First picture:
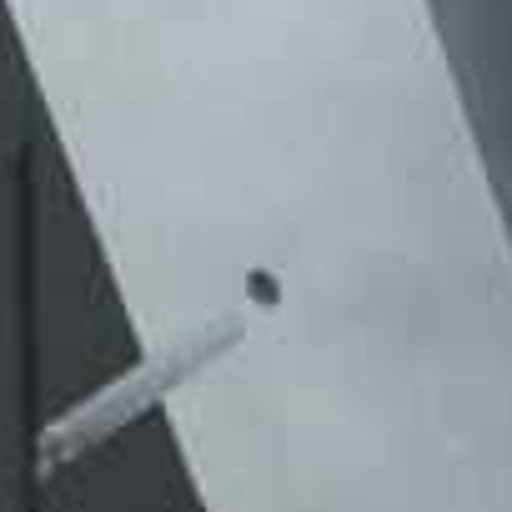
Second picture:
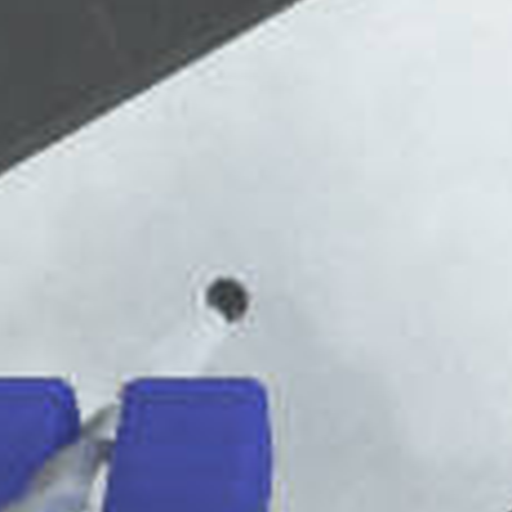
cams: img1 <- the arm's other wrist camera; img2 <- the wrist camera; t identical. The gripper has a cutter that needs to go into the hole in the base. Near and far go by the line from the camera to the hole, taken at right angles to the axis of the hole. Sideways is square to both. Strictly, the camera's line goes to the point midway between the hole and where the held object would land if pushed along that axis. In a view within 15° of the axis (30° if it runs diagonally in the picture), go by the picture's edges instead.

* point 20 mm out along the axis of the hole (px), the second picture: [194, 348]

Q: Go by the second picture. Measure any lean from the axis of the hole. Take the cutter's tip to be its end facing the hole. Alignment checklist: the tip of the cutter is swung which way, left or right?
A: right
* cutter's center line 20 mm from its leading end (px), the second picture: [159, 381]
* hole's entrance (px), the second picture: [225, 301]
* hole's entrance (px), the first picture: [262, 290]
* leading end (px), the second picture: [206, 327]
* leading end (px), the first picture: [232, 324]
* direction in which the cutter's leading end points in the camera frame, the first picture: [0.68, -0.39, 0.62]
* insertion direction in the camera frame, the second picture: [0.00, 0.07, 1.00]
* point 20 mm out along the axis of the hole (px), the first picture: [141, 364]
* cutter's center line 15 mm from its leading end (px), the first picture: [139, 388]

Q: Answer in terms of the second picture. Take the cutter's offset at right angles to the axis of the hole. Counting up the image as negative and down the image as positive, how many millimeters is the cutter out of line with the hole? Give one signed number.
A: +1.1 mm

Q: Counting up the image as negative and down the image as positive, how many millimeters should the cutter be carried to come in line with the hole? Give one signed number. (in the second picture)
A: -1.1 mm

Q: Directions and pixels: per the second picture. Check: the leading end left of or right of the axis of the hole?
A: left
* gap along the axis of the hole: 6.6 mm
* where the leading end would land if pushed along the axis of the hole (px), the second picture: [216, 312]
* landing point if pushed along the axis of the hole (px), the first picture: [269, 300]
